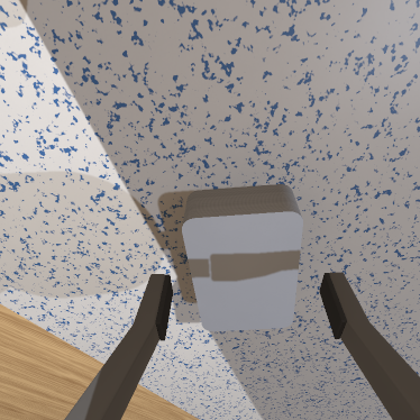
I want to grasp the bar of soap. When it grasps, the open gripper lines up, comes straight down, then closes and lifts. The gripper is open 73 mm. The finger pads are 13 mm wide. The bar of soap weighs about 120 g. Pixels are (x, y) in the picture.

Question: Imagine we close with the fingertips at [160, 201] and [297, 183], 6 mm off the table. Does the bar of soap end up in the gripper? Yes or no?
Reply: No
